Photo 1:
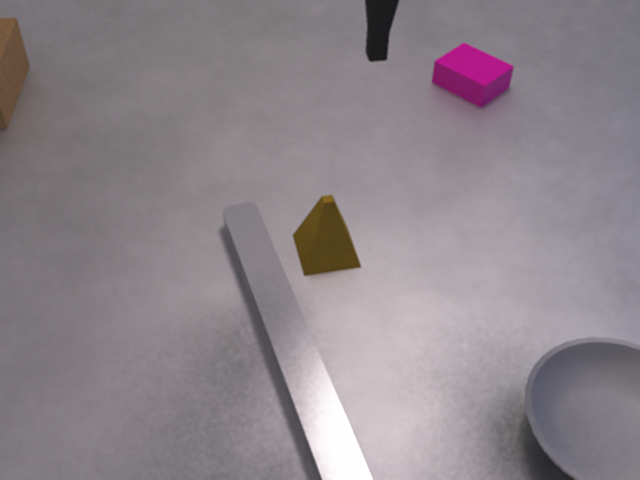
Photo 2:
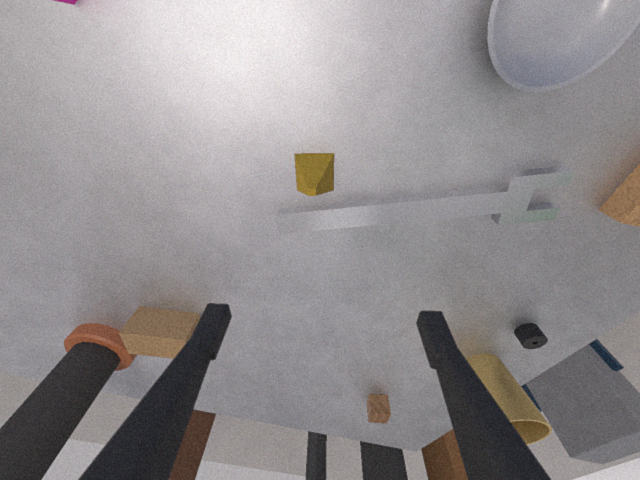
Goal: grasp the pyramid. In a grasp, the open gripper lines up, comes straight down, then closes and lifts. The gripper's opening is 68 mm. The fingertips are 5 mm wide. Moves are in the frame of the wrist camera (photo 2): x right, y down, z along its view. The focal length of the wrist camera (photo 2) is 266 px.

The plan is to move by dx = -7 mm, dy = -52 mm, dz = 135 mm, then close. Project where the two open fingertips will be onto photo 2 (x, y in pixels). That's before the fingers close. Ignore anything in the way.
(274, 209) and (352, 211)

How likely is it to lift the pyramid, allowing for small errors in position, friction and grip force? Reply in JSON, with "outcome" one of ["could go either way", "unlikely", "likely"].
{"outcome": "unlikely"}

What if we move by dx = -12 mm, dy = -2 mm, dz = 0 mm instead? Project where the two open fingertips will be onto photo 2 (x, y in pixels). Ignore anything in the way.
(197, 305) and (383, 311)

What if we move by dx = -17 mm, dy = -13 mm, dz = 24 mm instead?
(210, 267) and (359, 271)

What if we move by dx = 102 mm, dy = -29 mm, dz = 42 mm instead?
(452, 233) and (585, 236)

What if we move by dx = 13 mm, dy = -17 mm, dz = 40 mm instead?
(282, 257) and (415, 261)
